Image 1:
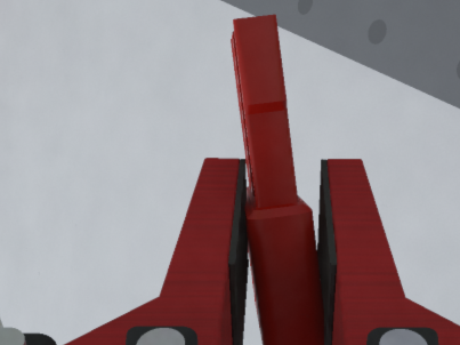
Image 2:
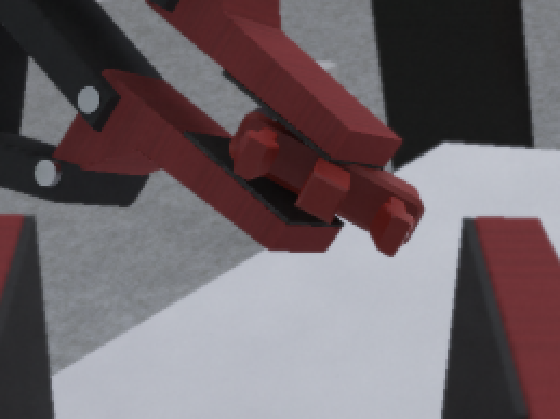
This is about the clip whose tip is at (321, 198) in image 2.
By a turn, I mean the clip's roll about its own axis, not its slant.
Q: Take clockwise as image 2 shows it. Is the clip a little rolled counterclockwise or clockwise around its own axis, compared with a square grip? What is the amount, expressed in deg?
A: Counterclockwise, 5°
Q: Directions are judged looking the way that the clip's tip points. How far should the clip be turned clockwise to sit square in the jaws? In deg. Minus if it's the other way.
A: -5
